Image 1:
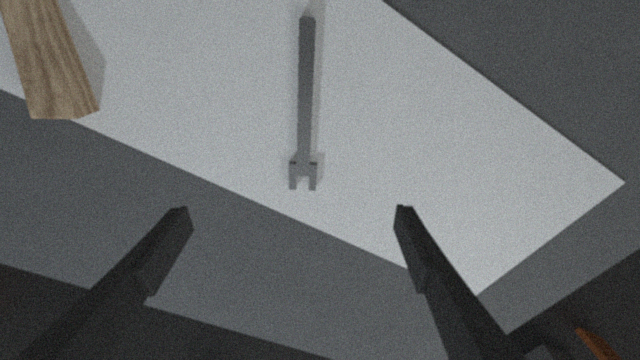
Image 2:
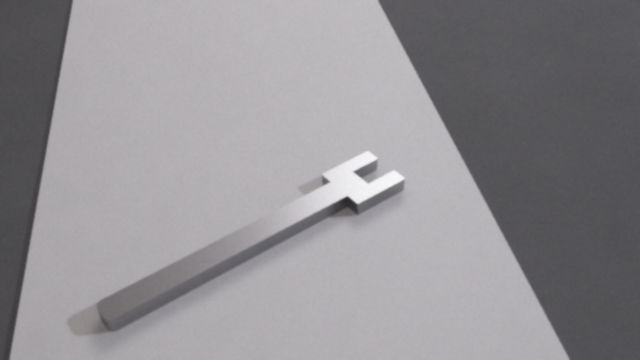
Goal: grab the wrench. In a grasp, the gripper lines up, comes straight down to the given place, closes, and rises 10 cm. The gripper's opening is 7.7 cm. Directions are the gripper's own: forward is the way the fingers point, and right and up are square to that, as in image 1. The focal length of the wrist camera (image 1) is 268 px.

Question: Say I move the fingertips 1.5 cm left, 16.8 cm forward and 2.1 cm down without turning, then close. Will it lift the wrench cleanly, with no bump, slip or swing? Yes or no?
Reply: Yes
